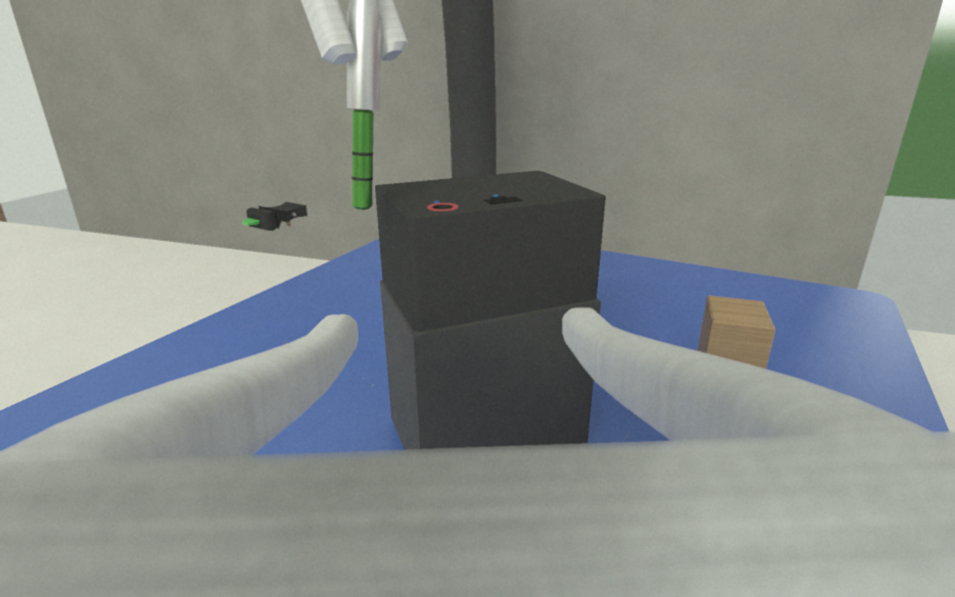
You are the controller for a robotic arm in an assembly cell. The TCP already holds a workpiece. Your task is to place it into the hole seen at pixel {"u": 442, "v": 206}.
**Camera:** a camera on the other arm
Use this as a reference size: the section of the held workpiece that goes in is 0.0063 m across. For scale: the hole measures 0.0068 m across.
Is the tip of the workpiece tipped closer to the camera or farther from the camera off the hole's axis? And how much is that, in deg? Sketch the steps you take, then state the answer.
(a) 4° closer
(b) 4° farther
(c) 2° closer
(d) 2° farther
If it were straight, the workpiece would be seen about 75° from end-on
It's seen about 79° from end-on
Its back end leans 79 - 75 = 4° farther from the camera, so its tip points closer to the camera
Final answer: a
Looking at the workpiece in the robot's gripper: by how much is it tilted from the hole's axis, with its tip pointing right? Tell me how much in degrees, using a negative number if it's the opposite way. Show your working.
Tip at (362, 208)
50 mm back along its center line: (364, 35)
If it were straight, that would be at (346, 33)
The difference has a component of 17.2 px right
At about 3.59 px/mm, that's 17.2 / 3.59 = 4.8 mm
Its back end leans asin(4.8 / 50) = 6° that way, so its tip points left
Final answer: -6
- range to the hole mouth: 17.5 cm
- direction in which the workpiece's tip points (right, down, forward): [-0.08, 0.94, 0.32]
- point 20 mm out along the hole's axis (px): (440, 143)
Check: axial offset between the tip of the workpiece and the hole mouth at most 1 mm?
yes
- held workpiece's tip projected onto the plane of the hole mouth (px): (362, 209)
